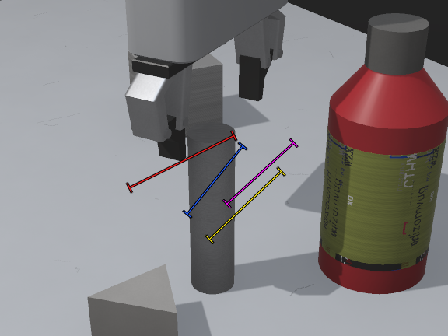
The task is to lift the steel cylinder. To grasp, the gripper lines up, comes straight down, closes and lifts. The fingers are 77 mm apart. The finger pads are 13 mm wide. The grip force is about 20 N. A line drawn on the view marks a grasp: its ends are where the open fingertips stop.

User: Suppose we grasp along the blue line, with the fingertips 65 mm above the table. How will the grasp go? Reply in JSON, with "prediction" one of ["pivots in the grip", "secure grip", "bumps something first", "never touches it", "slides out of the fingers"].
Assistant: {"prediction": "secure grip"}
